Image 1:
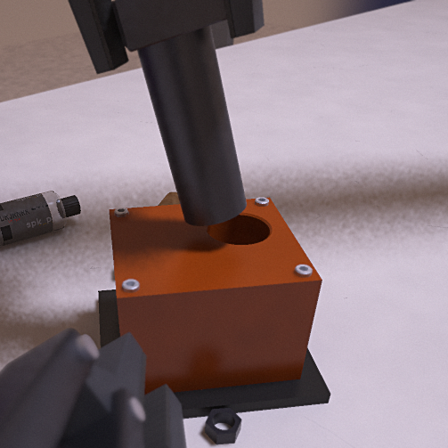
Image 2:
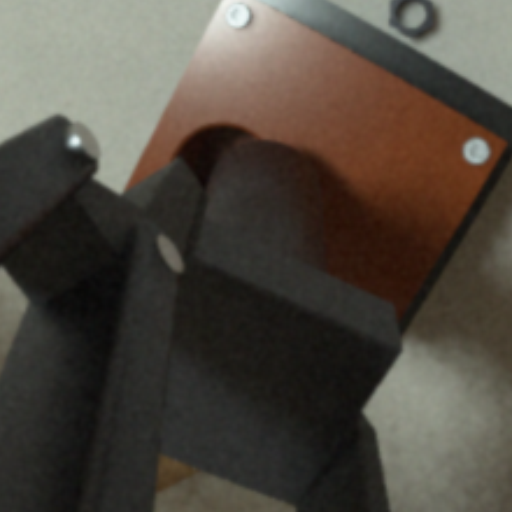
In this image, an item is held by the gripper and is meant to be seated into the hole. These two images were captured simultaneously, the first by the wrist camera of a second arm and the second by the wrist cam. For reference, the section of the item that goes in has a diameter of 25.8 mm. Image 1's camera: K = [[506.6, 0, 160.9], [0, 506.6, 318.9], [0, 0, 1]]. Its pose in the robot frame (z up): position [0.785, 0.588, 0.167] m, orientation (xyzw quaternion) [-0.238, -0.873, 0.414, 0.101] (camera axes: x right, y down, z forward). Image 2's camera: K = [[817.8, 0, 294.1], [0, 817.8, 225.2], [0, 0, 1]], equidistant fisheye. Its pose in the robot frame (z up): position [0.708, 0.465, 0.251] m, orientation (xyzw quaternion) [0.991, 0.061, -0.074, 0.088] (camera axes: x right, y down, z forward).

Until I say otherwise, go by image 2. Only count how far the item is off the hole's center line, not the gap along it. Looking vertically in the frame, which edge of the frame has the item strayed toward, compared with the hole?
The bottom edge
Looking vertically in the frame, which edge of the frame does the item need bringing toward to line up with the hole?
The top edge
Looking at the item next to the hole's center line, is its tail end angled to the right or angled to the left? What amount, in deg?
Right, 9 degrees
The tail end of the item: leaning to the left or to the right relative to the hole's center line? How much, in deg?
Right, 9 degrees
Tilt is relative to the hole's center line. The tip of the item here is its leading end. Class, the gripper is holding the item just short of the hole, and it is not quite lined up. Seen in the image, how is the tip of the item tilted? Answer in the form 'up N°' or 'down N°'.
up 13°
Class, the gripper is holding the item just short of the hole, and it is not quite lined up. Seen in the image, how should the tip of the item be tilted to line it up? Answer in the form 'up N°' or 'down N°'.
down 13°
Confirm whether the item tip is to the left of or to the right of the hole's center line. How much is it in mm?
Right, 12.6 mm
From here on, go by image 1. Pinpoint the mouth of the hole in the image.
x=238, y=227
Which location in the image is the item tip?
x=215, y=210
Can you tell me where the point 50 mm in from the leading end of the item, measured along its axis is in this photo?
x=183, y=81
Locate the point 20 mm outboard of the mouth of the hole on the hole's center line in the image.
x=242, y=183
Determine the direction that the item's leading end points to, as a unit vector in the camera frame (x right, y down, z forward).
[0.28, 0.80, 0.54]
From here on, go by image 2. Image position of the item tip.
x=264, y=193
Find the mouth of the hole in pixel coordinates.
x=222, y=180
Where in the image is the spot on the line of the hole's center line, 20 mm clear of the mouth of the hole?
x=200, y=190
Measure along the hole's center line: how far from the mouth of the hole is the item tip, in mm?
11.4 mm
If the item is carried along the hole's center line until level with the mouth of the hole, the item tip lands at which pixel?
x=273, y=187
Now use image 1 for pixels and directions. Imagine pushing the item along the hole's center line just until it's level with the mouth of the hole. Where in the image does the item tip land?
x=213, y=235
